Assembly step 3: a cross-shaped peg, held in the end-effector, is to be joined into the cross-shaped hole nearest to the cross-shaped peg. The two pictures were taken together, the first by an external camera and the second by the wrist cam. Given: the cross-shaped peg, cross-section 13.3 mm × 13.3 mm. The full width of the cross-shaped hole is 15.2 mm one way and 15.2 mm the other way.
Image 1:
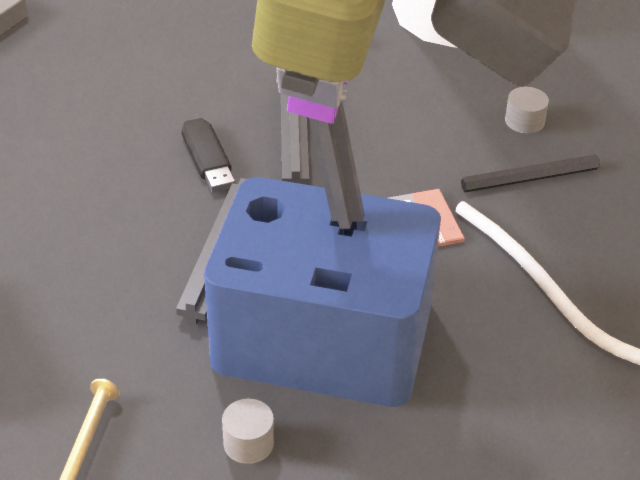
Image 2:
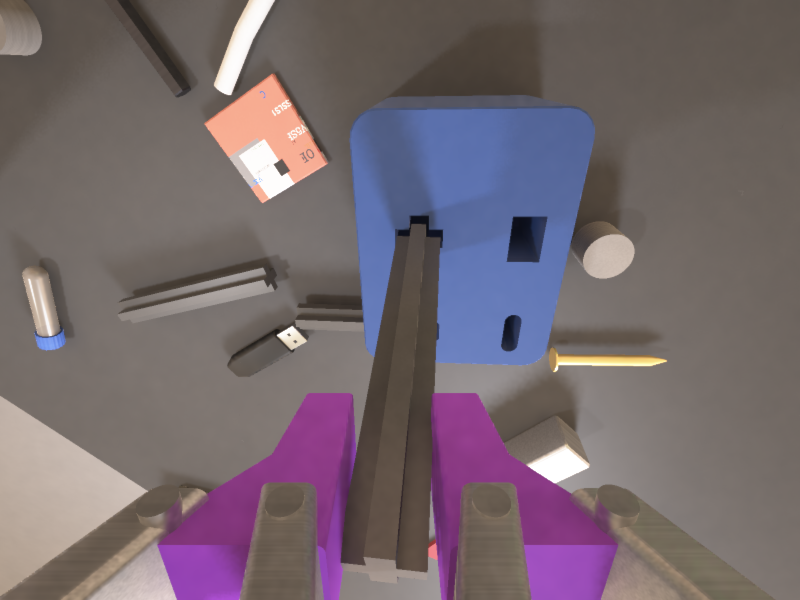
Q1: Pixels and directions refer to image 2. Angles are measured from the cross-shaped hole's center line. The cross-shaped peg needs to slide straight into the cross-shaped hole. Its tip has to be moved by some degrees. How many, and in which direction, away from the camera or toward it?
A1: 12 degrees, away from the camera.
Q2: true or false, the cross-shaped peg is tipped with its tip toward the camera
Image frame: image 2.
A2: true
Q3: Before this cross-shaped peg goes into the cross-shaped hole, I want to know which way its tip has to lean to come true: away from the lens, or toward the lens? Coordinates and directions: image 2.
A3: Away from the lens
